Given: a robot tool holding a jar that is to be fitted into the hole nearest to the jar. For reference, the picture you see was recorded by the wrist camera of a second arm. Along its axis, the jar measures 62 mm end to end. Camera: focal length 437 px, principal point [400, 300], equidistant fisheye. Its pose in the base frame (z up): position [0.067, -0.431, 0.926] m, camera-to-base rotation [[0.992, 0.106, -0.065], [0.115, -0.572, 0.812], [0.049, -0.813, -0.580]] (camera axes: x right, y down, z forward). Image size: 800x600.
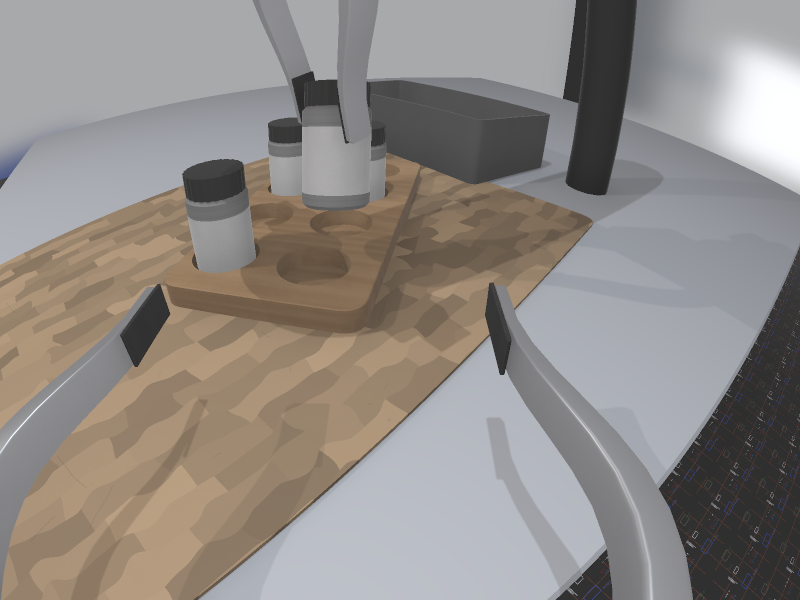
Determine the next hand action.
Swing the jar's rear end 13° closer to the camera, pivoting on its bottom. Shift the jar 12.7 mm left and 7.8 mm closer to the camera. Then slide it straight in.
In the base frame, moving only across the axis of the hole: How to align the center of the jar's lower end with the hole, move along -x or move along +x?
-x
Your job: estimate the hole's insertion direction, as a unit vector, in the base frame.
[0.00, 0.00, -1.00]
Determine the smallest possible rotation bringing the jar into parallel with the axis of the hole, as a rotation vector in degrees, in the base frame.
[13, 2, 0]
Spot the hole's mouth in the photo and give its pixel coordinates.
[313, 264]
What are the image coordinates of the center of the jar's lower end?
[335, 205]
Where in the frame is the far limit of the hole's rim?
[313, 246]
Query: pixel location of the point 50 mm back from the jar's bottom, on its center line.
[337, 106]
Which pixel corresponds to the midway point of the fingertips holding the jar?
[333, 130]
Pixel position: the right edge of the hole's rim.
[351, 262]
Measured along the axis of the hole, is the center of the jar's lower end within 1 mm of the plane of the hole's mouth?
No
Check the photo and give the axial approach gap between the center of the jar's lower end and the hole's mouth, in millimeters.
29.6 mm
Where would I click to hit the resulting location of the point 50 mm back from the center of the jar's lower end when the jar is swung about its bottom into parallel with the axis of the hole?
[335, 108]
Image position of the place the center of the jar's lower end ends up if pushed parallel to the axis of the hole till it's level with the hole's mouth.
[337, 255]
